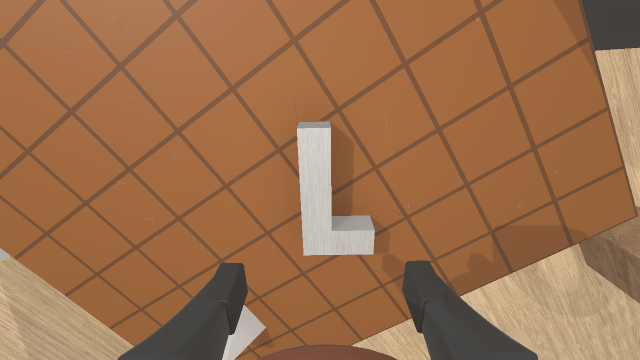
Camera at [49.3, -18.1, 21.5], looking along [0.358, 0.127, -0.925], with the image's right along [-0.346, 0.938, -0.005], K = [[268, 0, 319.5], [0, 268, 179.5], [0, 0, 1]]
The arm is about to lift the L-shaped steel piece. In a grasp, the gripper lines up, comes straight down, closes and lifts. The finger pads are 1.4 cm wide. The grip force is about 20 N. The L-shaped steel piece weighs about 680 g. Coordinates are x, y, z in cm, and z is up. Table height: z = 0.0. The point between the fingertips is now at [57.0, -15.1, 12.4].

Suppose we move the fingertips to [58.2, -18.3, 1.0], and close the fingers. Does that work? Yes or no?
No

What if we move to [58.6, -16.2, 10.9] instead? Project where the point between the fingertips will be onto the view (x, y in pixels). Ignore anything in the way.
[292, 273]

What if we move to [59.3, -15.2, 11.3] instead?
[306, 295]

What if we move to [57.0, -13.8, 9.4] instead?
[345, 244]
